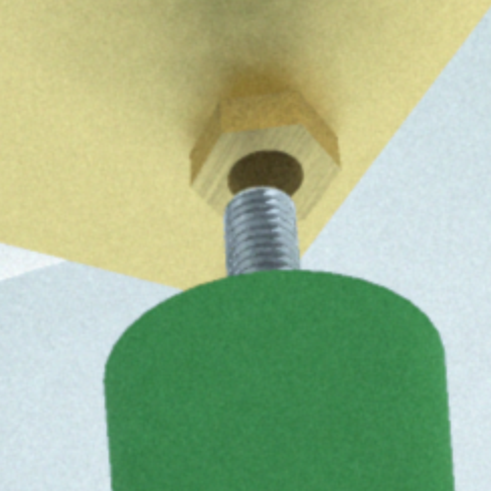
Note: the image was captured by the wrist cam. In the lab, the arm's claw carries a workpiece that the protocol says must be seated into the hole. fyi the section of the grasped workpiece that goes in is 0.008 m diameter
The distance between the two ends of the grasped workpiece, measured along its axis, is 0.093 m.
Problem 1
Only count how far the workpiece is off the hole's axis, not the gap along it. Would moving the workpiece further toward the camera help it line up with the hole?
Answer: No
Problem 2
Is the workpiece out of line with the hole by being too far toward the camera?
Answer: Yes
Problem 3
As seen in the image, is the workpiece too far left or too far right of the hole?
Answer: Too far left
